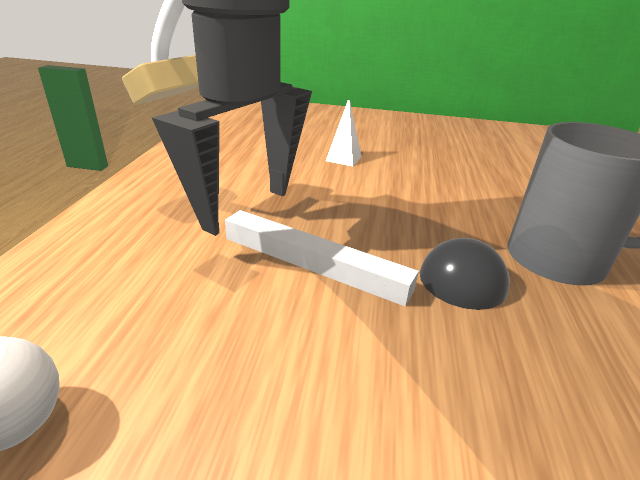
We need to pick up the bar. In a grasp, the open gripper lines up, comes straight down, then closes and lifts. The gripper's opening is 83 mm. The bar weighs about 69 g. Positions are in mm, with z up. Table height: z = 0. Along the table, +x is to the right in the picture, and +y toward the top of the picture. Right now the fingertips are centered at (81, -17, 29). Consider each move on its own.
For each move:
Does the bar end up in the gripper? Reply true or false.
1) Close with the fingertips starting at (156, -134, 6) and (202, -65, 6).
true
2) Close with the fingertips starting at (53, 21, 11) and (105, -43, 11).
false
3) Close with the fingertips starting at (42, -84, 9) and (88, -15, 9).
false
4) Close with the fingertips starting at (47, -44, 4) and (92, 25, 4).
true
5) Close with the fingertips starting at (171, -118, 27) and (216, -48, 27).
false
